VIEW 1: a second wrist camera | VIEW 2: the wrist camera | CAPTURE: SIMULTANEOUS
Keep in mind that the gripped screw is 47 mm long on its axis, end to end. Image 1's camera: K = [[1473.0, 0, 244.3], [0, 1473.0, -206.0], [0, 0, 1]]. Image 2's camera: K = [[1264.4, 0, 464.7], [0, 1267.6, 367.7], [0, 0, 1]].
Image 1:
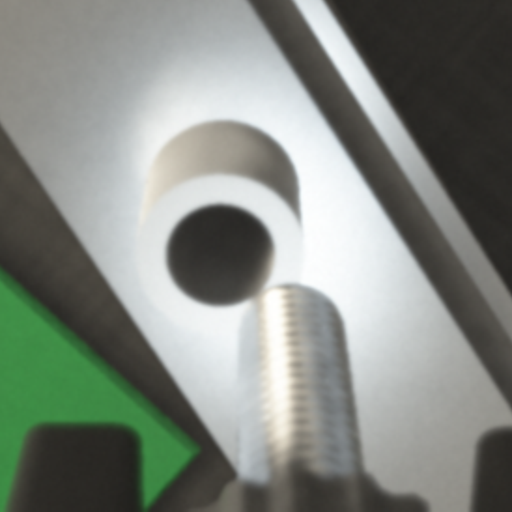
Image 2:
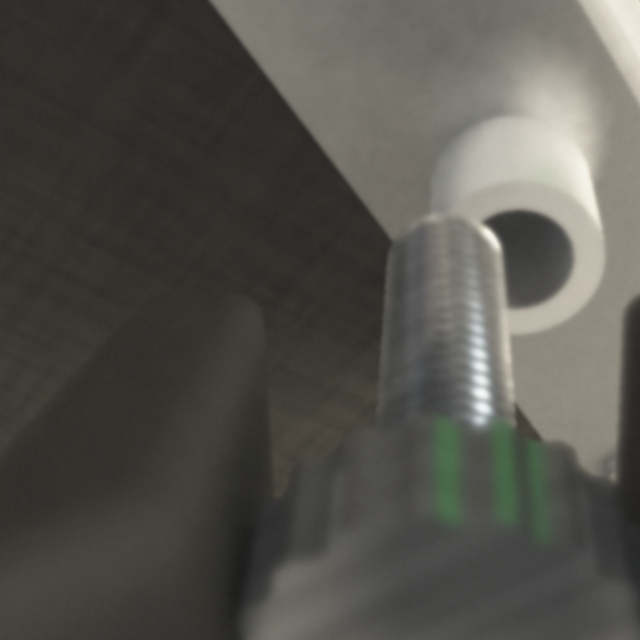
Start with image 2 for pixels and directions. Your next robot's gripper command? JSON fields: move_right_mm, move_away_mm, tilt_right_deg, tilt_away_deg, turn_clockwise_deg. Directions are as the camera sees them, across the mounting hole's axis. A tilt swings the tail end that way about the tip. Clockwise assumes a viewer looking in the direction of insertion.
{"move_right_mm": 6.3, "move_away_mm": 4.2, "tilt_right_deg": 0, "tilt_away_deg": 0, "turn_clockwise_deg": 0}
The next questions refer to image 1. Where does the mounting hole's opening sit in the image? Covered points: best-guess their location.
(220, 255)
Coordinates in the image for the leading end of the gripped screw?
(291, 330)
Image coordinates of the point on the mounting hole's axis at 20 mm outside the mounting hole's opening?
(216, 369)
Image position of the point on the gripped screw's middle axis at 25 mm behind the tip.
(303, 506)
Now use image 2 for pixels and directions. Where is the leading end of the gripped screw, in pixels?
(445, 261)
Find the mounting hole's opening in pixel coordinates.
(517, 260)
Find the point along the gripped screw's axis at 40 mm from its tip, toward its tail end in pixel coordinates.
(446, 594)
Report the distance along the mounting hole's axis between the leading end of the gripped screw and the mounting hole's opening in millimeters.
6.8 mm
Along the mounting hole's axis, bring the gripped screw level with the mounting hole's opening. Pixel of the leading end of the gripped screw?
(445, 223)
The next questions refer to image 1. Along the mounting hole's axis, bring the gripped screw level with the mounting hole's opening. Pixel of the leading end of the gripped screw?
(289, 294)
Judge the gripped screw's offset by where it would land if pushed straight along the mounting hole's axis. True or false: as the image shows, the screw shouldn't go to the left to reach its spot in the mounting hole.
False
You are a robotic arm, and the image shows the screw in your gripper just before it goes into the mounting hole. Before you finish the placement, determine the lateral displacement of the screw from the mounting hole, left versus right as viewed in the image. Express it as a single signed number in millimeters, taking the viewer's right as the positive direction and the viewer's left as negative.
+6.5 mm
